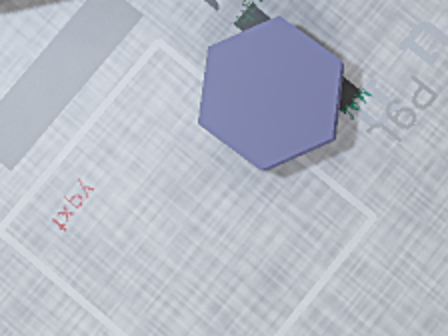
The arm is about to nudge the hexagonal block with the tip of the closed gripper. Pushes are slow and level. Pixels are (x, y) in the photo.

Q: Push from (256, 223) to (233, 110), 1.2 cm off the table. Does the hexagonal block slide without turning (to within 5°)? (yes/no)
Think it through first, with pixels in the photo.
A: In the photo, it goes mostly up.
The center of mass is at (272, 94).
The push's line passes left of the center of mass.
Pushing up, left of the center of mass, turns it clockwise.
Answer: no
